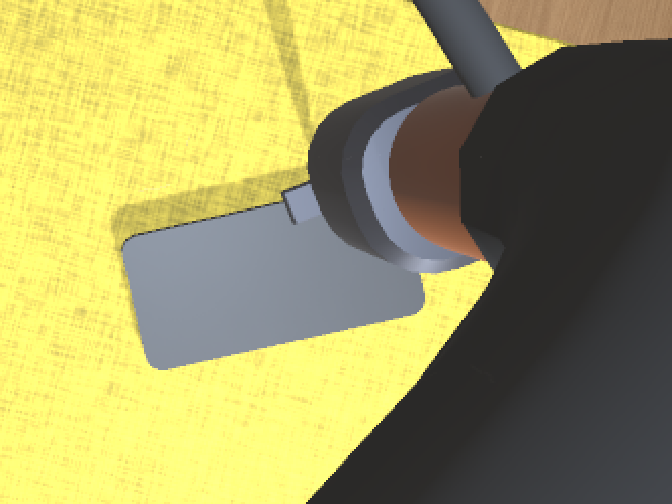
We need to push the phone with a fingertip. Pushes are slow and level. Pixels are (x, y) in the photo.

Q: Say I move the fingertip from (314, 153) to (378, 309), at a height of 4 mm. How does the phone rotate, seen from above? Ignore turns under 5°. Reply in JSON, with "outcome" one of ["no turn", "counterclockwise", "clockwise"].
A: {"outcome": "clockwise"}
